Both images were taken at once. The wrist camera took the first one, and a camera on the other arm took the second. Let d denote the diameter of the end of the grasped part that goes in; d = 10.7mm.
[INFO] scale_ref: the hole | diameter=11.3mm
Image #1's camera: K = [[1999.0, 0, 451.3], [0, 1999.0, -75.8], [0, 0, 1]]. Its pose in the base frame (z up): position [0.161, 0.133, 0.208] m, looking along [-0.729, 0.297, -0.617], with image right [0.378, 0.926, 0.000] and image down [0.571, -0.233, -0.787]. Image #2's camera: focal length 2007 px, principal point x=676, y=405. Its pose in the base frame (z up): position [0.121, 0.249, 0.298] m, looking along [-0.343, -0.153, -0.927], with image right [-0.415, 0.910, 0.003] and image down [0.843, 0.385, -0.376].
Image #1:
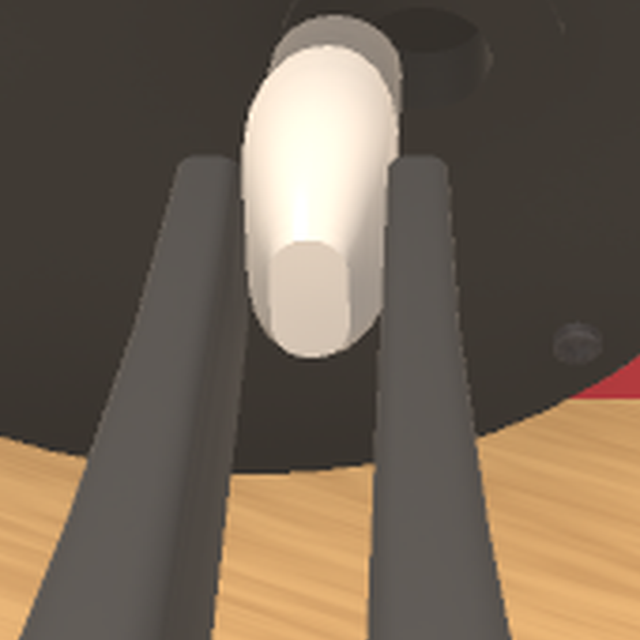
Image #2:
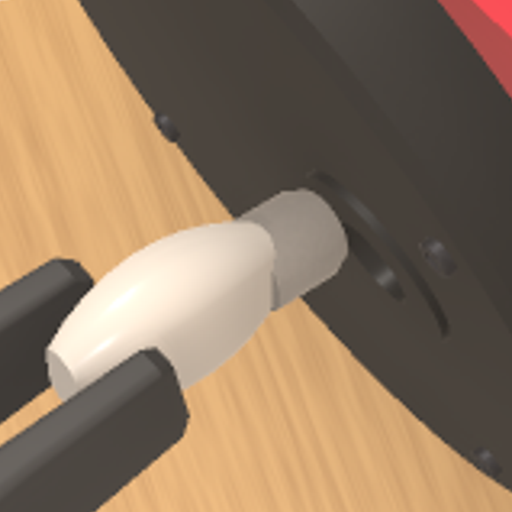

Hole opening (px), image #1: x=422, y=59
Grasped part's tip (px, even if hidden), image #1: x=337, y=62
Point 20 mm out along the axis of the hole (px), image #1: x=419, y=237
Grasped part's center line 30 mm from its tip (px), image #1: x=313, y=264
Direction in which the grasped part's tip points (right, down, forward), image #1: [0.00, -0.40, 0.92]
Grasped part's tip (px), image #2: x=323, y=224
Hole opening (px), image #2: x=372, y=262
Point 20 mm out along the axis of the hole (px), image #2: x=231, y=375
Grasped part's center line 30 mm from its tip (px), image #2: x=97, y=361
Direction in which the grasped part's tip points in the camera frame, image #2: [0.71, -0.52, 0.48]
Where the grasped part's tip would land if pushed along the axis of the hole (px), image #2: x=331, y=218
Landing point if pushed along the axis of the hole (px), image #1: x=338, y=53

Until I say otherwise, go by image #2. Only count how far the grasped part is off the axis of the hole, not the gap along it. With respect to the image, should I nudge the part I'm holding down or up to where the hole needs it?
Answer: down

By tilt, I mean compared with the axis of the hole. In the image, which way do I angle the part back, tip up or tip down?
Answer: Tip up

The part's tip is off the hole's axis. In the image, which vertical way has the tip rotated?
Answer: Down

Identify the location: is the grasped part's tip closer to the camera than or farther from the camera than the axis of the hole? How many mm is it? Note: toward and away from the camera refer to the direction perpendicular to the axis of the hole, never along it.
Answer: Farther, 2.5 mm

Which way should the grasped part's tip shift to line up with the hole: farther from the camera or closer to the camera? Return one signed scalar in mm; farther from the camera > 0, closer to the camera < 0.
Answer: -2.5

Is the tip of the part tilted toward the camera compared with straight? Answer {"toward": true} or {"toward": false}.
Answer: {"toward": false}

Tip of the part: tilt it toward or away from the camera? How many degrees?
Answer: Toward, 13°
